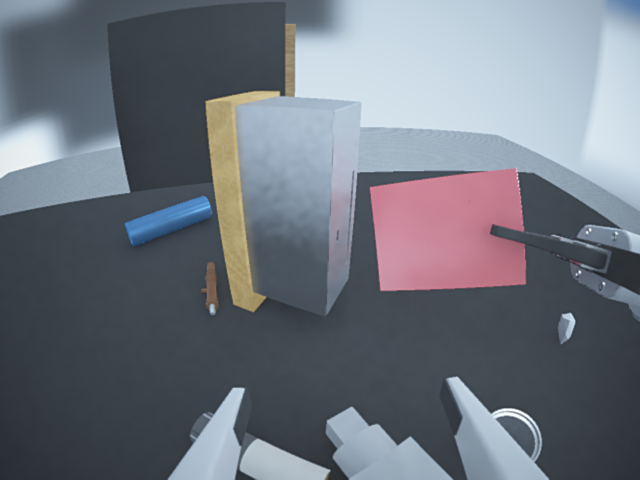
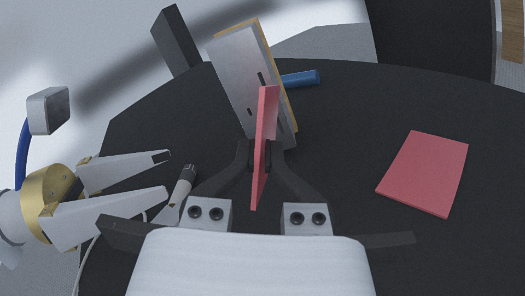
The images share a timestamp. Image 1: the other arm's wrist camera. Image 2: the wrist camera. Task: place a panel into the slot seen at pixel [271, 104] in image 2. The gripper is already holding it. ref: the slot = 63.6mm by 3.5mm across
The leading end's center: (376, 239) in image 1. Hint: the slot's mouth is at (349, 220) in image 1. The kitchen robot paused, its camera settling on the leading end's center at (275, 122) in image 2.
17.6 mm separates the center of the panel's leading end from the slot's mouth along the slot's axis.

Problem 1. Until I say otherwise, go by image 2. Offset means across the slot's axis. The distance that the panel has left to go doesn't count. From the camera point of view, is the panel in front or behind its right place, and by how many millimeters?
Behind, 8.1 mm
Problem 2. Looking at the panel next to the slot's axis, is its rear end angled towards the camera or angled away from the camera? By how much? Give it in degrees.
Towards, 19.3°
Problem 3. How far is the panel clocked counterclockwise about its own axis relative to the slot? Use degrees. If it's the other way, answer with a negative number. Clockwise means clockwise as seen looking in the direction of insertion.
-23.5
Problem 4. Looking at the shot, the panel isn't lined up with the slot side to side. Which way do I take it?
Left
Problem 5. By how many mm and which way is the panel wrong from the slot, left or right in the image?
2.4 mm right
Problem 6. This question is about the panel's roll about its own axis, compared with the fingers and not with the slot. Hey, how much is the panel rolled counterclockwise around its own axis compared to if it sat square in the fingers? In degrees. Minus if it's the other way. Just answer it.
-1.4
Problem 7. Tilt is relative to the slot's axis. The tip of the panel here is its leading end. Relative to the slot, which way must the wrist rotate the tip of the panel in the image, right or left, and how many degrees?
Left, 6.3 degrees
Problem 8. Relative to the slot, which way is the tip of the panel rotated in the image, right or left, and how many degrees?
Right, 6.3 degrees
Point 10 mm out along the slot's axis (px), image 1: (365, 224)
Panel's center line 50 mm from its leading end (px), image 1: (459, 232)
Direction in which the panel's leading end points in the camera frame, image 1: [-0.86, 0.08, 0.50]
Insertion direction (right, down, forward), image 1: [-0.92, -0.23, 0.33]
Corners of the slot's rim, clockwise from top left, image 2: (256, 73), (260, 71), (284, 133), (281, 134)
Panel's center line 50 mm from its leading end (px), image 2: (267, 136)
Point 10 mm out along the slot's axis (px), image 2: (271, 109)
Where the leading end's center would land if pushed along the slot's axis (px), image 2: (274, 113)
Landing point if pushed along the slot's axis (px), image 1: (348, 232)
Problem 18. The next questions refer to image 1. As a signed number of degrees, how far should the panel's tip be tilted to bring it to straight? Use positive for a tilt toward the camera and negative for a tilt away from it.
+10.8°
